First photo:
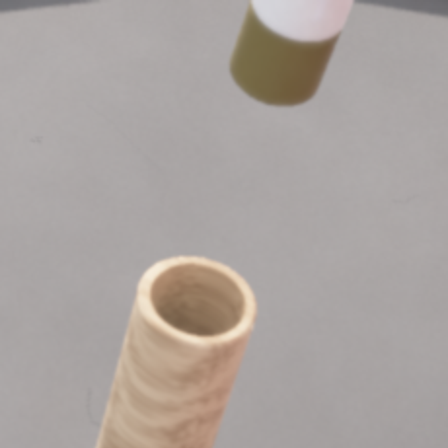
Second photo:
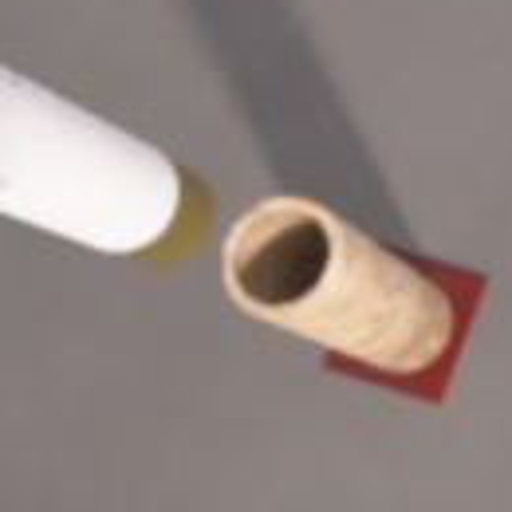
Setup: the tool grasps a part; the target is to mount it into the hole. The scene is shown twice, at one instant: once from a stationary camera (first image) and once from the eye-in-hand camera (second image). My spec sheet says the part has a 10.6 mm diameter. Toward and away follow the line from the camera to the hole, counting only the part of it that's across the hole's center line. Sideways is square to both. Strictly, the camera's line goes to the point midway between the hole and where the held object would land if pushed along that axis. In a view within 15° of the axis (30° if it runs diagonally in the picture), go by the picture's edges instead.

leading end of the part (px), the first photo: (272, 79)
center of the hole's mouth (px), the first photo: (197, 299)
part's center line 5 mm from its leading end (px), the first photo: (283, 47)
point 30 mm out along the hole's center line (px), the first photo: (248, 130)
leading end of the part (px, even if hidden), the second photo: (169, 217)
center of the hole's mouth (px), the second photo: (281, 256)
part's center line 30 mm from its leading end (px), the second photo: (33, 155)
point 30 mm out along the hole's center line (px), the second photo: (201, 211)
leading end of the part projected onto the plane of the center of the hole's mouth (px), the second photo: (274, 271)
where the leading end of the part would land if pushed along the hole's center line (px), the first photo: (207, 291)

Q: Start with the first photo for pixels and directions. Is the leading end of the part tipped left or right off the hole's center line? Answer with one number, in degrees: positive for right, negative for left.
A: -3

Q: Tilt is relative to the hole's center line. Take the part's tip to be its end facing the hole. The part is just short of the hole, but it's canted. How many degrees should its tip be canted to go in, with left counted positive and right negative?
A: -3°

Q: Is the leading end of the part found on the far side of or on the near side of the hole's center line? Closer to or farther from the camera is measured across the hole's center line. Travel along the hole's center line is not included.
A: far side
